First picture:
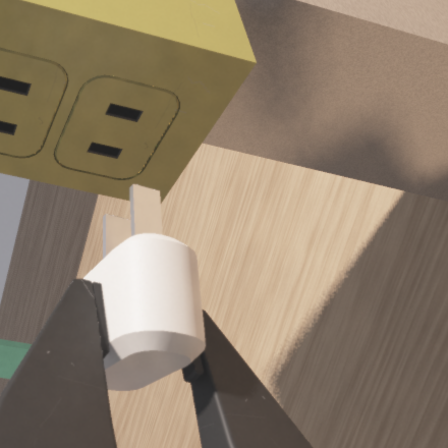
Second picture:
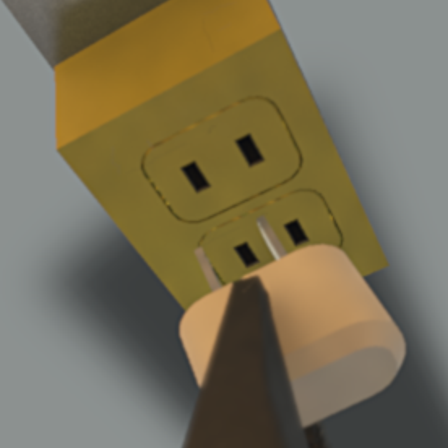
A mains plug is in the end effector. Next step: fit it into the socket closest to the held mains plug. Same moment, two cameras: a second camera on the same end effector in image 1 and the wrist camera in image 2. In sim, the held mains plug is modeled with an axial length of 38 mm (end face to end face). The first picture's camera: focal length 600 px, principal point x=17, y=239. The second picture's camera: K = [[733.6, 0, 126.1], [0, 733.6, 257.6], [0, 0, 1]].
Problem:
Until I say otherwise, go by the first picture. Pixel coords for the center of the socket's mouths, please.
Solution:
x=114, y=132

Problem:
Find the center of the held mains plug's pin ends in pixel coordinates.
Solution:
x=130, y=203

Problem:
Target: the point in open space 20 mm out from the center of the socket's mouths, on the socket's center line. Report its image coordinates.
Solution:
x=119, y=191

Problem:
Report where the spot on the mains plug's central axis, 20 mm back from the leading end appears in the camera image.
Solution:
x=133, y=285

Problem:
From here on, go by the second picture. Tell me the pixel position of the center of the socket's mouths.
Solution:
x=222, y=164

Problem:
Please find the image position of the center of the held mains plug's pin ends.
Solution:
x=233, y=243

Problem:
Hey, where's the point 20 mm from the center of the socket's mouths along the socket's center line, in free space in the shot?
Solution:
x=240, y=226

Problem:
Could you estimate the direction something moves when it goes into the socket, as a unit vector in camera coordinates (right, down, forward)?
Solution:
[-0.08, -0.69, 0.72]

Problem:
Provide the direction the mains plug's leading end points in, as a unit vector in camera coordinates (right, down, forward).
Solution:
[-0.20, -0.61, 0.77]

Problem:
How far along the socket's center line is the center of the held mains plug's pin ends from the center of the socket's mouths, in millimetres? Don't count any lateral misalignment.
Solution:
25 mm

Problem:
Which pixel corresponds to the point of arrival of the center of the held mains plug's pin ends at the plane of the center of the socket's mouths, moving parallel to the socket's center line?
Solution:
x=211, y=163

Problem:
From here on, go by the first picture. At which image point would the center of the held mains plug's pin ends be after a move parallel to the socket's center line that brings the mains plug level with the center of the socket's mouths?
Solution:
x=122, y=128

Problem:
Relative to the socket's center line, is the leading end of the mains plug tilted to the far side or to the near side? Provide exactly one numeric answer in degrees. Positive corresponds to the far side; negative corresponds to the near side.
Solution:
-8

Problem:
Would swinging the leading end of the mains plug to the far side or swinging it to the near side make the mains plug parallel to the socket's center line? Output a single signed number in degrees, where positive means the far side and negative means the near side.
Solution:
8

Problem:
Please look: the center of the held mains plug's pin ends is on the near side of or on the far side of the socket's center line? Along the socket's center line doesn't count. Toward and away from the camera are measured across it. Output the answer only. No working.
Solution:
Near side

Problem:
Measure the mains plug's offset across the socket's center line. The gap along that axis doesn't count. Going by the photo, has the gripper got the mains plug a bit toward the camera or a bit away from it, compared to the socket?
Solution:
A bit toward the camera, 1 mm.

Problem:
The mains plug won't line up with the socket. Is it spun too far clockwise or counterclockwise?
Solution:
It's spun 5° too far clockwise.

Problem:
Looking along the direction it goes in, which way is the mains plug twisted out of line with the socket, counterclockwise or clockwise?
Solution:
It's twisted 5° clockwise out of line.

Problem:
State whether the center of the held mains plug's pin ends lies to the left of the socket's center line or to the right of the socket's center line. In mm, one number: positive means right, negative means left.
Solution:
2

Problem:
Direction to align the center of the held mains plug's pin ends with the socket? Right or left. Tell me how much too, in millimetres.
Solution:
2 mm left

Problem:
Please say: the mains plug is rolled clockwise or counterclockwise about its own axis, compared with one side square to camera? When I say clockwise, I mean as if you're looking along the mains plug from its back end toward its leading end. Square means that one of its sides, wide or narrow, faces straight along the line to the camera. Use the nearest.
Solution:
Clockwise

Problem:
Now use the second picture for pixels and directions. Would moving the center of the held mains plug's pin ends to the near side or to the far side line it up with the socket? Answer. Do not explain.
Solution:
Far side

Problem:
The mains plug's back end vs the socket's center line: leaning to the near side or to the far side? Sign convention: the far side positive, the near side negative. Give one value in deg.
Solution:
-3
